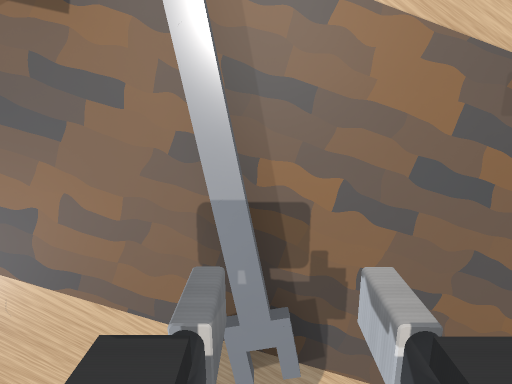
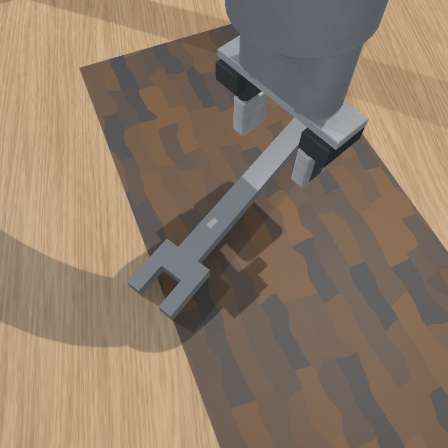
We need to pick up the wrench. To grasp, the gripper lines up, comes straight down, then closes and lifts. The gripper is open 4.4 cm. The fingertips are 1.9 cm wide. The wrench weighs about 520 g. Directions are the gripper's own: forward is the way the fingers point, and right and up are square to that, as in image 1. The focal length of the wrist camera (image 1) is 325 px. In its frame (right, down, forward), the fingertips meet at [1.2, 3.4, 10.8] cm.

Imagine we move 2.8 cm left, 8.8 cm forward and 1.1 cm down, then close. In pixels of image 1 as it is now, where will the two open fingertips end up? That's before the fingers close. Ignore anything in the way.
[196, 229] and [269, 229]

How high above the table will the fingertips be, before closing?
1.0 cm

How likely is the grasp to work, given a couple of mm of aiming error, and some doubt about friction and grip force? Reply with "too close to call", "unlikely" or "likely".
too close to call
